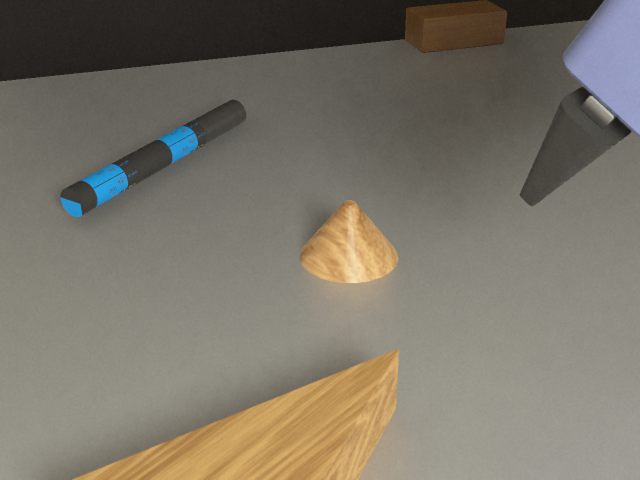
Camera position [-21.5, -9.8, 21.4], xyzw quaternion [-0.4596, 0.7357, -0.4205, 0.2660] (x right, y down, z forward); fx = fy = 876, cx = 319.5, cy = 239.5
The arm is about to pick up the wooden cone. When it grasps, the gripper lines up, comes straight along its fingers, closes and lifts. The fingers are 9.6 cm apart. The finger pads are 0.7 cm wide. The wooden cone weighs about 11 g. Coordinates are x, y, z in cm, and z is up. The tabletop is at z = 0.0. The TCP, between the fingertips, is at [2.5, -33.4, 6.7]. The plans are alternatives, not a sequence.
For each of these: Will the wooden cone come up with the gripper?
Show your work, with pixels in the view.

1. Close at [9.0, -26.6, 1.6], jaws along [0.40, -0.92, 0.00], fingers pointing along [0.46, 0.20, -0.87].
Open fingertips: [291, 274] and [422, 194]
Their height above the table: 1.6 cm
Way in: clear.
The fingers overlap it by 0.6 cm from their tips.
They meet a corner or a slope.
That's too steep for friction to hold.
Answer: No.

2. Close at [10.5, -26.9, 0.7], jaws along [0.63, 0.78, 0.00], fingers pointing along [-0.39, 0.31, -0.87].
Open fingertips: [256, 221] and [454, 243]
Their height above the table: 0.7 cm
Way in: clear.
The fingers overlap it by 0.8 cm from their tips.
They meet a corner or a slope.
That's too steep for friction to hold.
Answer: No.
